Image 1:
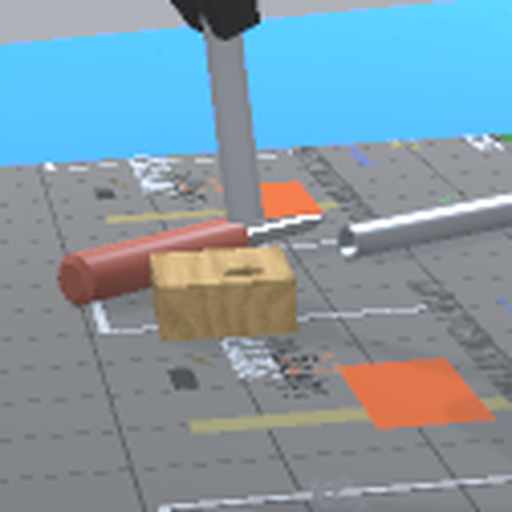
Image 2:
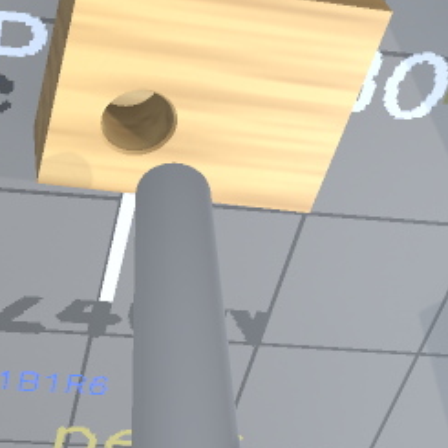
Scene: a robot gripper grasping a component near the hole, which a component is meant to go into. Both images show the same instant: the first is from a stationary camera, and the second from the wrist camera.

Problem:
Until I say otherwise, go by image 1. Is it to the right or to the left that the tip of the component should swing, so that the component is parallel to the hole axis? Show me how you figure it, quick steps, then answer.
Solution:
Tip at [245, 216]
30 mm back along its center line: [230, 97]
If it were straight, that would be at [239, 92]
The difference has a component of 8.6 px to the left
At about 4.25 px/mm, that's 8.6 / 4.25 = 2.0 mm
Its tail end leans asin(2.0 / 30) = 4° that way, so its tip points to the right
So: left
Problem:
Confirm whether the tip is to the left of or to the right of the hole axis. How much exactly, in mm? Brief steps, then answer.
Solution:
Tip at [245, 216], hole at [242, 271]
Gap along the axis ≈ 12.7 mm
Pushed straight in, it lands at [247, 268]
Its miss has a component of 5.5 px to the right
Scale that way ≈ 4.18 px/mm
Offset = 5.5 / 4.18 = 1.3 mm
So: right, 1.3 mm
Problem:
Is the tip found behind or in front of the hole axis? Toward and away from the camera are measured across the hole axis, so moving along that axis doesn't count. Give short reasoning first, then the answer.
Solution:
Image 1: tip at [245, 216], hole at [242, 271]
Image 2: tip at [173, 195], hole at [137, 123]
Let g be the gap along the axis, d the offset away from image 1's camera, and s the offset to the right in image 1
s ≈ 1.3 mm
In image 1 it looks 13.1 mm out along the axis: 0.98 g + 0.21 d = 13.1
In image 2 it looks 2.3 mm across the axis (right is positive): 0.89 d - 0.46 s = 2.3
Solving: g = 12.7 mm, d = 3.3 mm
So: behind
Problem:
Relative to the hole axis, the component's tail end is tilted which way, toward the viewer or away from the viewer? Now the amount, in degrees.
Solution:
toward, 9 degrees
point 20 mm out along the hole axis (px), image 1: [238, 189]
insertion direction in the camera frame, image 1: [0.04, 0.97, 0.22]
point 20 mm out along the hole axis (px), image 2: [160, 222]
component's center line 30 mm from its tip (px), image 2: [181, 368]
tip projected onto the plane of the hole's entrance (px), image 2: [157, 135]
